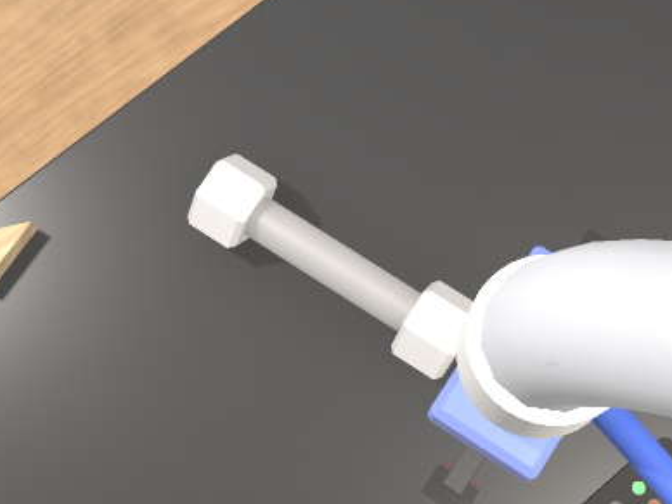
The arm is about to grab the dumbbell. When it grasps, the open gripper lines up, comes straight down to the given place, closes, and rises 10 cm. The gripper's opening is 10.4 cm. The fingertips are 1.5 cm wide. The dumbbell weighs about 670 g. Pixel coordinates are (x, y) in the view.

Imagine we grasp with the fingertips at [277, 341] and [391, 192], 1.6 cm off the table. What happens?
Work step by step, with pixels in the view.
Way in: clear.
The fingers overlap it by 1.7 cm from their tips.
Width at the pads: 2.4 cm
Once gripped, the pads press on it head-on.
Weight: about 670 g
Center of mass: [333, 264], 0.1 cm horizontally from the middle of where it's gripped
The pads can hold that.
Answer: It's held firmly, and lifts cleanly.
